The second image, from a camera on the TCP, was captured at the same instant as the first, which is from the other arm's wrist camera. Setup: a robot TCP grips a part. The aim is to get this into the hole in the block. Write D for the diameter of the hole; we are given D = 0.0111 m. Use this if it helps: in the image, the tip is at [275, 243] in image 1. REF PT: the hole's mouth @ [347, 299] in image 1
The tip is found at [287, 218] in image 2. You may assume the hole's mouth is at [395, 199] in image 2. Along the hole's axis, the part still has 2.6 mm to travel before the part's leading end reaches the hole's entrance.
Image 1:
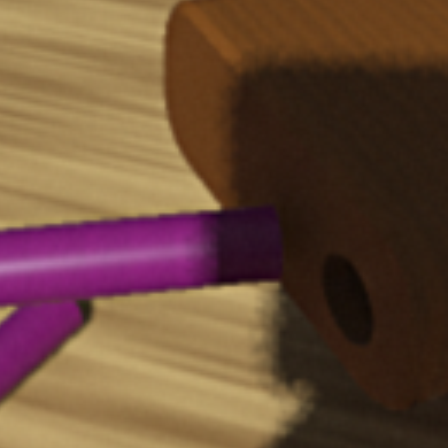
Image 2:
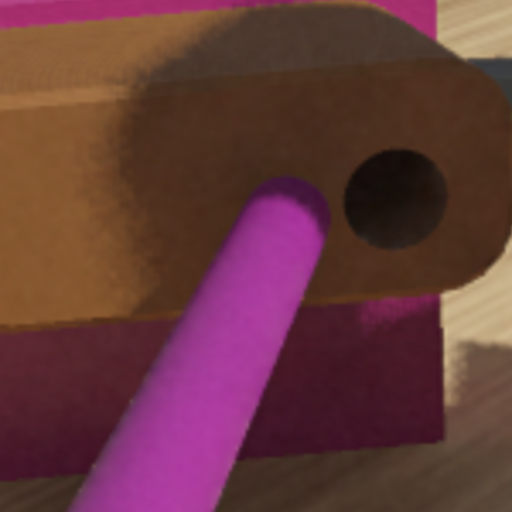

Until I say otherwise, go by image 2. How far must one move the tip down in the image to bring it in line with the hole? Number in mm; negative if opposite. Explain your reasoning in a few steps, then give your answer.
Tip at [287, 218], hole at [395, 199]
Gap along the axis ≈ 2.6 mm
Pushed straight in, it lands at [282, 211]
Its miss has a component of 11.4 px down in the image
Scale that way ≈ 9.24 px/mm
Offset = 11.4 / 9.24 = 1.2 mm
Answer: -1.2

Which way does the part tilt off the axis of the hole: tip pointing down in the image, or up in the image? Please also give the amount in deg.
up, 2°

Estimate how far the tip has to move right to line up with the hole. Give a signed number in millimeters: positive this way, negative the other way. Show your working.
Tip at [287, 218], hole at [395, 199]
Gap along the axis ≈ 2.6 mm
Pushed straight in, it lands at [282, 211]
Its miss has a component of 112.6 px left
Scale that way ≈ 9.48 px/mm
Offset = 112.6 / 9.48 = 11.9 mm
Answer: 11.9

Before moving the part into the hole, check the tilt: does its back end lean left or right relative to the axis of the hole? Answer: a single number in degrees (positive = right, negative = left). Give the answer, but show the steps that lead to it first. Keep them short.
Tip at [287, 218]
50 mm back along its center line: [204, 385]
If it were straight, that would be at [408, 377]
The difference has a component of 197.0 px left
At about 12.42 px/mm, that's 197.0 / 12.42 = 15.9 mm
Its back end leans asin(15.9 / 50) = 19° that way, so its tip points right
Answer: -19
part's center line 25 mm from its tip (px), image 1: [60, 262]
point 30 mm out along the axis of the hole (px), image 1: [98, 390]
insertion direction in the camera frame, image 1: [0.83, -0.31, 0.46]
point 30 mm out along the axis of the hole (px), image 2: [477, 280]
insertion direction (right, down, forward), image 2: [-0.02, -0.26, 0.96]
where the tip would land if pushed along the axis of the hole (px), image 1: [294, 236]
